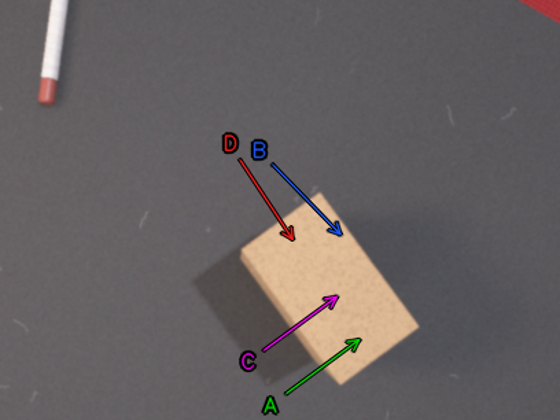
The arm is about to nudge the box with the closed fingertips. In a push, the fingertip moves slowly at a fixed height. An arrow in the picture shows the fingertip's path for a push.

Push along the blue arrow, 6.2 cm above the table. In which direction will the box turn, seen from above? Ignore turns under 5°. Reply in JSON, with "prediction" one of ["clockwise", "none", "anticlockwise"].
{"prediction": "clockwise"}
